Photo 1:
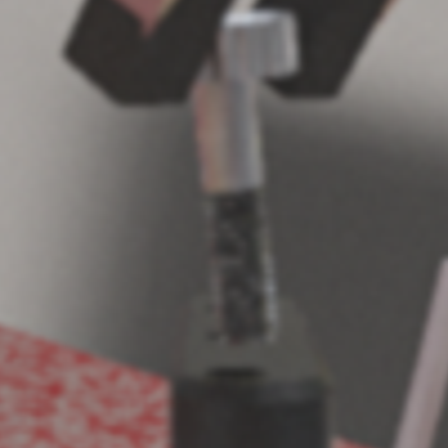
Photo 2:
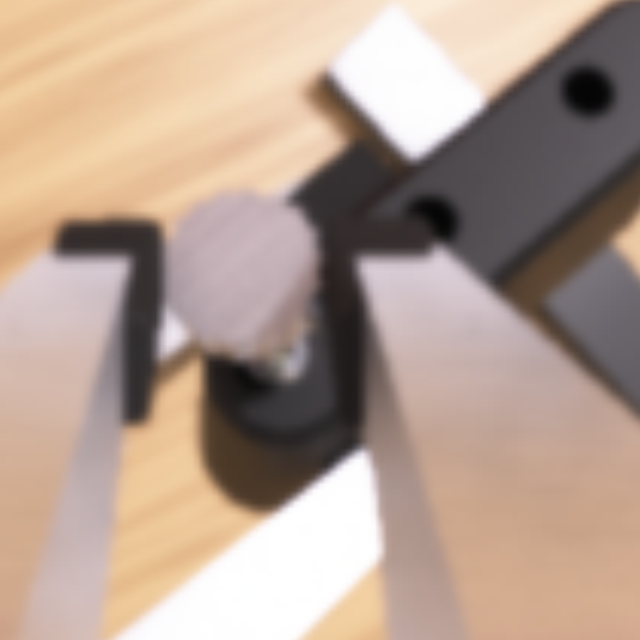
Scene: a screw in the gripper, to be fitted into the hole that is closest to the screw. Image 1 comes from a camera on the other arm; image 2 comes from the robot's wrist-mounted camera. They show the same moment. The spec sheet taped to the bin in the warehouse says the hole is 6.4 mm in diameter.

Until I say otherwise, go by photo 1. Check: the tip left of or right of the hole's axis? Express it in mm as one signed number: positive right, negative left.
1.3
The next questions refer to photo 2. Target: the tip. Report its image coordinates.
[278, 355]
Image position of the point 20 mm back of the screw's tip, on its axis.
[255, 302]
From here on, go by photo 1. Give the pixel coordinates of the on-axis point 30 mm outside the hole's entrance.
[235, 69]
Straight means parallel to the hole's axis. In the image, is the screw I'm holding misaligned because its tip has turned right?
Yes
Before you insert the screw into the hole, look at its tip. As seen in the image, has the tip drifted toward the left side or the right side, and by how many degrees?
The right side, 5 degrees
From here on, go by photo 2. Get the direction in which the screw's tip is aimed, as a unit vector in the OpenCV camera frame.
[0.18, 0.31, 0.93]
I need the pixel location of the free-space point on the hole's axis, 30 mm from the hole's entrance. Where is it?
[274, 277]
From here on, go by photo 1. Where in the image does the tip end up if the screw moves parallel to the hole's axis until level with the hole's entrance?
[247, 370]
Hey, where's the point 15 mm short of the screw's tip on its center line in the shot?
[233, 189]
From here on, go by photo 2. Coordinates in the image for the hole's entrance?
[261, 361]
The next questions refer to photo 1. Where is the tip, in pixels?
[248, 336]
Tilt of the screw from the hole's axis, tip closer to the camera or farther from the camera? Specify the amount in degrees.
7° farther
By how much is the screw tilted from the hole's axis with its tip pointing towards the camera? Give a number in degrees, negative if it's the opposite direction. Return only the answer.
-7
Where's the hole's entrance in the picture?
[235, 372]
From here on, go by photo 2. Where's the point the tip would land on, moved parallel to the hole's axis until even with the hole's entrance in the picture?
[277, 364]
